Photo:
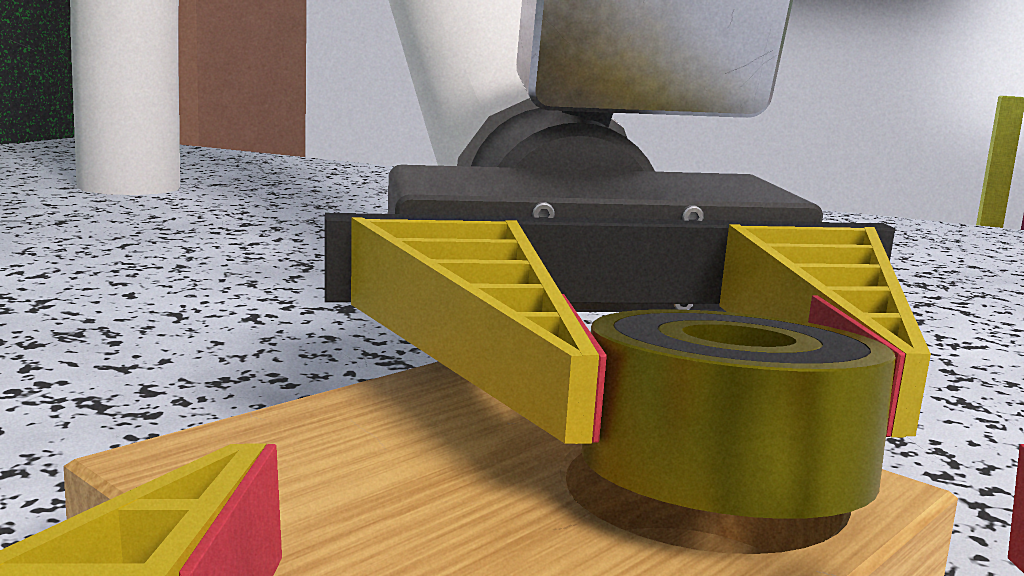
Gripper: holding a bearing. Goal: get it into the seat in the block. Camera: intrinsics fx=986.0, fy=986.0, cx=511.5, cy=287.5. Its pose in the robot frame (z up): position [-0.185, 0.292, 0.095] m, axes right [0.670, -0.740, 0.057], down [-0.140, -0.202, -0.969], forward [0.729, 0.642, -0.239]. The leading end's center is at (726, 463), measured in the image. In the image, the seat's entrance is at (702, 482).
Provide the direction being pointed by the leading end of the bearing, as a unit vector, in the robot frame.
[-0.08, -0.06, -1.00]
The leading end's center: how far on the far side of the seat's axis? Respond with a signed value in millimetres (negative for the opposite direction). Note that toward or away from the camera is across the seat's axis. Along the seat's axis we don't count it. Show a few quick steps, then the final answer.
Leading end at (726, 463), seat at (702, 482)
Gap along the axis ≈ 8.3 mm
Pushed straight in, it lands at (720, 512)
Its miss has a component of 26.7 px nearer to the camera
Scale that way ≈ 2.58 px/mm
Offset = 26.7 / 2.58 = 10.3 mm
So: -10.3
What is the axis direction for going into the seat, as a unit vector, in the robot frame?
[0.00, 0.00, -1.00]
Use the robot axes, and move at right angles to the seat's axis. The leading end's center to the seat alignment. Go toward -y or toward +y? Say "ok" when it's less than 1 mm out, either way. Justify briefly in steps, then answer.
Move to the right ≈ -3.4 mm, along [0.47, -0.88, 0.00]
Move further from the camera ≈ 10.3 mm, along [0.88, 0.47, 0.00]
y: -3.4 × -0.88 + 10.3 × 0.47 = 7.8 mm
So: +y
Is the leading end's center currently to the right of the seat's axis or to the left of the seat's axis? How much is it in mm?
right, 3.4 mm
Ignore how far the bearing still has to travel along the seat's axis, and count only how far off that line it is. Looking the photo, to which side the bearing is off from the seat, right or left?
Right
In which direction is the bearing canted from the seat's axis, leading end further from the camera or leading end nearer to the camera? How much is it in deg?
nearer, 5 deg
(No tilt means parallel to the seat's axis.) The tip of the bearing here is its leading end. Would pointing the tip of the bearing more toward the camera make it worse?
Yes
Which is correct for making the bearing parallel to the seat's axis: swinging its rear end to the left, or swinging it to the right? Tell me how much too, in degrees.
right, 1 deg
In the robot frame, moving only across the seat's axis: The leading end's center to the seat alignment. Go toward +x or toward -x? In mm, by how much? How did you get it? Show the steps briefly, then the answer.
Move to the right ≈ -3.4 mm, along [0.47, -0.88, 0.00]
Move further from the camera ≈ 10.3 mm, along [0.88, 0.47, 0.00]
x: -3.4 × 0.47 + 10.3 × 0.88 = 7.5 mm
So: +x, 7.5 mm
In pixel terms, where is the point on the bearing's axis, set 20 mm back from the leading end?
(738, 338)
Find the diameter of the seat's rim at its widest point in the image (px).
281 px
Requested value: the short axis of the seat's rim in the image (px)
113 px
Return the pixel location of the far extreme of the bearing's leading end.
(729, 426)
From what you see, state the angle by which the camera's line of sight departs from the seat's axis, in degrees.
66 deg
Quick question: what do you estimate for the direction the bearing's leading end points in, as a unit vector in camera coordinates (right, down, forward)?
[-0.06, 0.99, 0.14]
